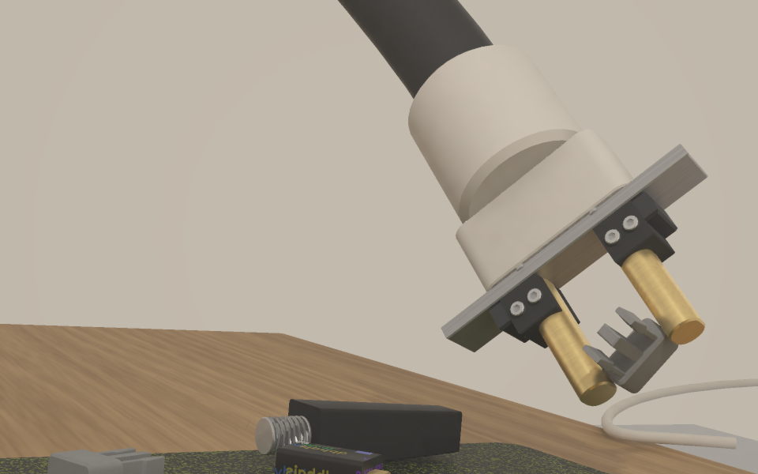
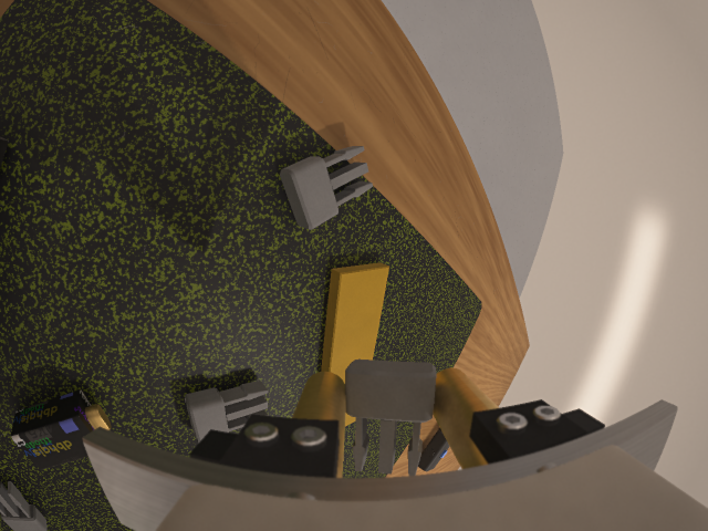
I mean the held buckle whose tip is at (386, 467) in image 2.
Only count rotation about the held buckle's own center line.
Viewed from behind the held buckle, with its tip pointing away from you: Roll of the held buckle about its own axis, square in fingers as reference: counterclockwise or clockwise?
clockwise
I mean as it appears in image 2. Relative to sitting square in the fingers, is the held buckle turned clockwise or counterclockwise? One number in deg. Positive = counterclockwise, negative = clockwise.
-14
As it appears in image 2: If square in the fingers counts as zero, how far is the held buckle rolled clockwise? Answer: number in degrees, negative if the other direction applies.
14
